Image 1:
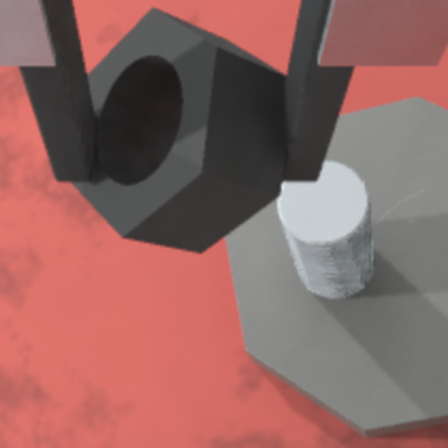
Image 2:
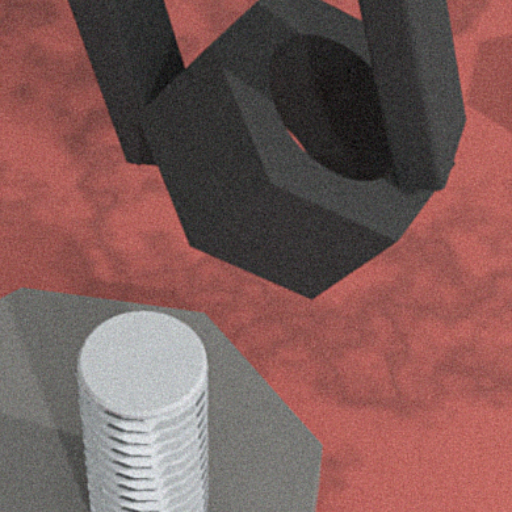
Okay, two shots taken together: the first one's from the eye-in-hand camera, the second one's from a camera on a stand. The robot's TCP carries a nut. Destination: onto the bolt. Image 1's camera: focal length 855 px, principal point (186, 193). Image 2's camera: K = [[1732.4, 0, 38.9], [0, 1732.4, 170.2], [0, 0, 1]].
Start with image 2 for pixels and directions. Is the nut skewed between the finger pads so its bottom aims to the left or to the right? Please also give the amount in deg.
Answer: 47° left
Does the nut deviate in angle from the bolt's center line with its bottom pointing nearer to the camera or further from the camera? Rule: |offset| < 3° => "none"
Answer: Further
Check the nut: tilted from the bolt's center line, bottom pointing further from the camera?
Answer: Yes
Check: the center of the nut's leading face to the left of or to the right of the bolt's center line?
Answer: Right
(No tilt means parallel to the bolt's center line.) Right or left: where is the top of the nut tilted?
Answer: right
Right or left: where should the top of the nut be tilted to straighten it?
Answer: left
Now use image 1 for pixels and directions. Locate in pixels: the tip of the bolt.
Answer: (322, 201)
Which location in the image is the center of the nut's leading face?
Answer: (215, 144)
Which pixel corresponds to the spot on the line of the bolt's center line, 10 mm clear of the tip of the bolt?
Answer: (319, 185)
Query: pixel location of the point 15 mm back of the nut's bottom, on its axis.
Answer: (159, 126)
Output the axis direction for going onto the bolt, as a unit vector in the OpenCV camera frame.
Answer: [0.22, 0.38, 0.90]
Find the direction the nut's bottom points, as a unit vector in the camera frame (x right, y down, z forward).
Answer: [0.73, 0.19, 0.65]
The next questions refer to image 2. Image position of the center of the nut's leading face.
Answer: (256, 171)
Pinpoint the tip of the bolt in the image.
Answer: (141, 360)
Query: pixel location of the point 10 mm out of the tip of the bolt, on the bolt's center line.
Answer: (139, 326)
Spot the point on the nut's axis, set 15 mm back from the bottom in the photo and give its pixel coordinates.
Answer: (315, 124)
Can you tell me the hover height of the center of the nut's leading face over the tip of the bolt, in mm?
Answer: 49.9
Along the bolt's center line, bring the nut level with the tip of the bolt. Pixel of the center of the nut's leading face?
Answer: (251, 359)
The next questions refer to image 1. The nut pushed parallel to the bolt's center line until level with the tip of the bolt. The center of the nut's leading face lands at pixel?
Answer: (252, 229)
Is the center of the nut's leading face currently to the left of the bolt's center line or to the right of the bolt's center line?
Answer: Left
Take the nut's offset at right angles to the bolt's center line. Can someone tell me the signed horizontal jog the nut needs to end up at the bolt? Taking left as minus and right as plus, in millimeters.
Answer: +19.2 mm
